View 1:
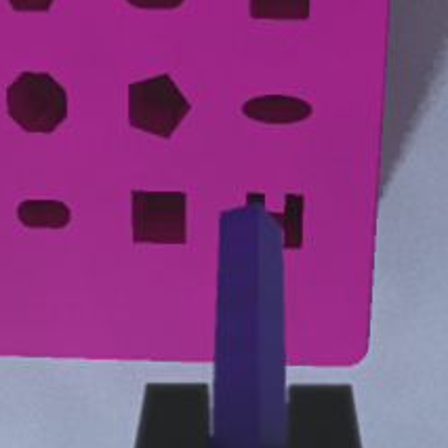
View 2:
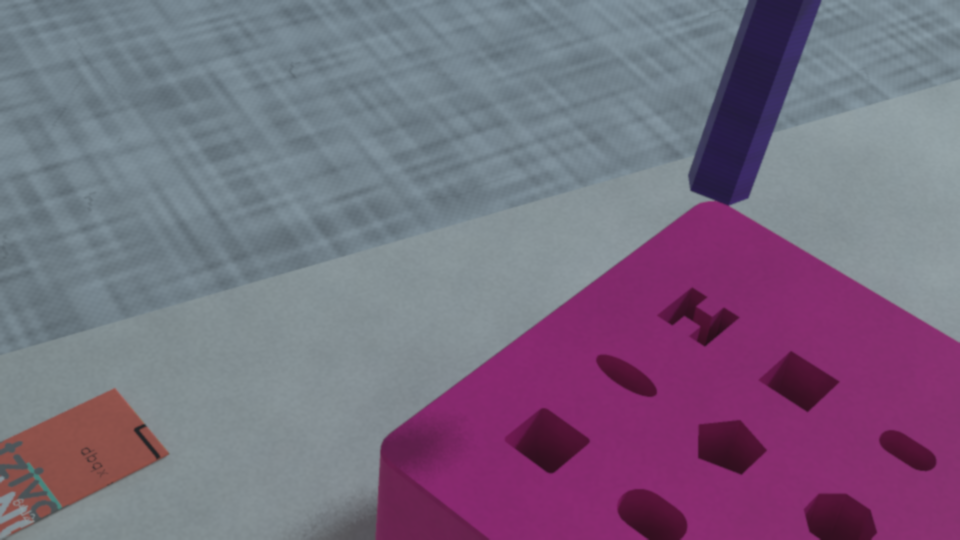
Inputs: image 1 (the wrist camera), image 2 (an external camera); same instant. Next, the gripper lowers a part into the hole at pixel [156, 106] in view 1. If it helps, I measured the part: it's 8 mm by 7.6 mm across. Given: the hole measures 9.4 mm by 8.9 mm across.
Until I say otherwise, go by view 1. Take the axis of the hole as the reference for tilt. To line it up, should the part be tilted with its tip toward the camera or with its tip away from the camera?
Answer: Tilt it 16° with its tip away from the camera.
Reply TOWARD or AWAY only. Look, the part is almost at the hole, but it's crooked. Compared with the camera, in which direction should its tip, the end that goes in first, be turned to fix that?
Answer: AWAY
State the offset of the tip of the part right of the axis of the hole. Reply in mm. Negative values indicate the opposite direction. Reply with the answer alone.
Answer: +15.9
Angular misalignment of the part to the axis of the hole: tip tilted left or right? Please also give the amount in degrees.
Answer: 7° left
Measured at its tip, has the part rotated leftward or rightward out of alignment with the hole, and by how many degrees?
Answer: Leftward, 7°
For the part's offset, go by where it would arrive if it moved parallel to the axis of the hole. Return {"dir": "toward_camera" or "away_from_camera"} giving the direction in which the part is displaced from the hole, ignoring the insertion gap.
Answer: {"dir": "away_from_camera"}
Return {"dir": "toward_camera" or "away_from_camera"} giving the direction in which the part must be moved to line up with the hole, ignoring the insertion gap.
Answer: {"dir": "toward_camera"}
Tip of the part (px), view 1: (247, 228)
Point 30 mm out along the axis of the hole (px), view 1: (127, 165)
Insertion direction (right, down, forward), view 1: [0.03, -0.44, 0.90]
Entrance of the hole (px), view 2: (729, 445)
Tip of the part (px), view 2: (715, 189)
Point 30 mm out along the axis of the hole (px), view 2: (778, 274)
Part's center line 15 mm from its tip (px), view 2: (755, 77)
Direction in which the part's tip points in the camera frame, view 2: [-0.25, 0.86, 0.45]
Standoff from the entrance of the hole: 29.6 mm
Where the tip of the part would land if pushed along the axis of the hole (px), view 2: (675, 357)
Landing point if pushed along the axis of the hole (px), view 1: (257, 162)
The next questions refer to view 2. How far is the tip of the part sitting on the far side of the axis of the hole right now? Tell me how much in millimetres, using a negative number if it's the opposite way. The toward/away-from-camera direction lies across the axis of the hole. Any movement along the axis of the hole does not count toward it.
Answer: +13.0
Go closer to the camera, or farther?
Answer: Closer.
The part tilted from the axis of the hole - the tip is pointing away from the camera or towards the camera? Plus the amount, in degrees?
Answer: 17° towards
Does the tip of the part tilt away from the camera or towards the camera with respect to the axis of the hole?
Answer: Towards
